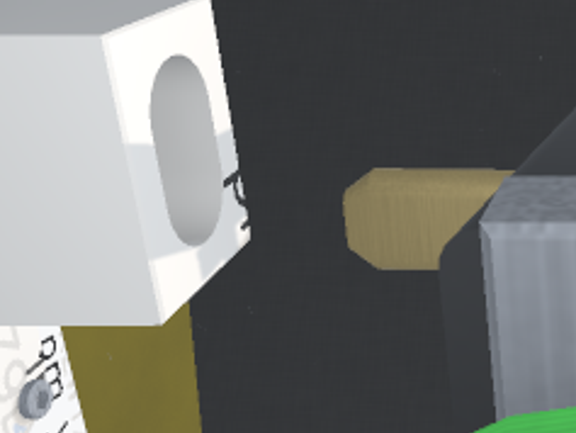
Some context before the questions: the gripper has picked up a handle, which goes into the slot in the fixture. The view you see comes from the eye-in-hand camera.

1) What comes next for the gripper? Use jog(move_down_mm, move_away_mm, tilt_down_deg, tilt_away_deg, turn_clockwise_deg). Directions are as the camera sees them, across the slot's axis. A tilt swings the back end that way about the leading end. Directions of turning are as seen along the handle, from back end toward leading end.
jog(-8.7, -31.3, -1, 0, 0)
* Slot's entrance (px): (189, 152)
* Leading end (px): (349, 218)
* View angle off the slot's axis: 64°
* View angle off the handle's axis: 72°
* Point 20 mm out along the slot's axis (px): (363, 151)
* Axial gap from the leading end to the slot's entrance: 8 mm
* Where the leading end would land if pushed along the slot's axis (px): (296, 219)
